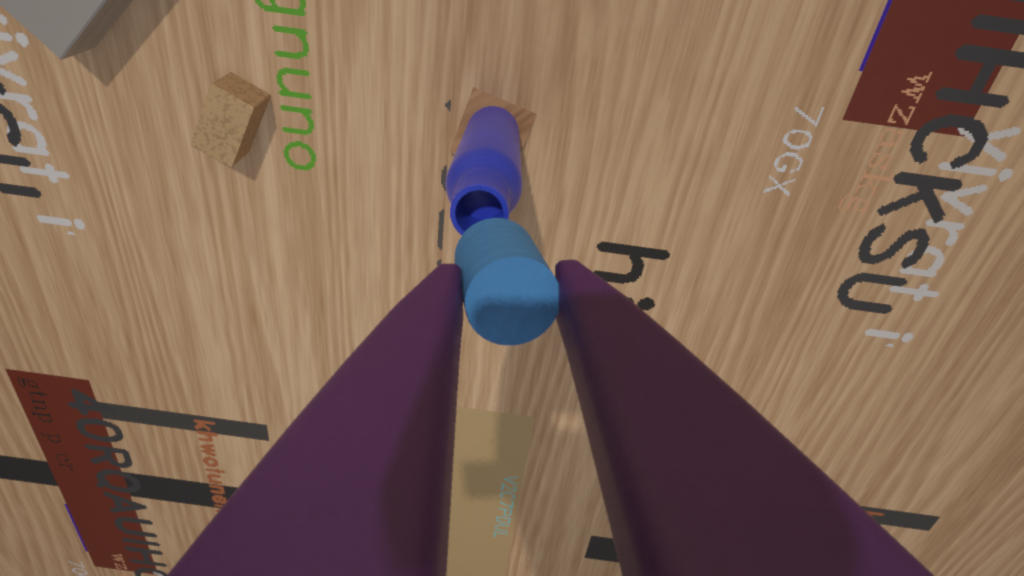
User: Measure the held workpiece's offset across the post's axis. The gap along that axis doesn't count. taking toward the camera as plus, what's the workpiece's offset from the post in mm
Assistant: -8 mm

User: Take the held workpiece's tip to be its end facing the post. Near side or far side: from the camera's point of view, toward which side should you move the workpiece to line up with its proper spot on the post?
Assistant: Near side

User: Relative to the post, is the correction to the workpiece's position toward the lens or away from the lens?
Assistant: Toward the lens

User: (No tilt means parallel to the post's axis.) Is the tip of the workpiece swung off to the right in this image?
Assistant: No.

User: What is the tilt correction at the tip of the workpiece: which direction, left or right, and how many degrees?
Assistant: Right, 9.3°

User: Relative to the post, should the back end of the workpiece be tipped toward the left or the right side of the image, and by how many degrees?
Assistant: Toward the left side, 9.3 degrees

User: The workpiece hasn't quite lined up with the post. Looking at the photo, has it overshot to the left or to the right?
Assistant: It has overshot to the right.
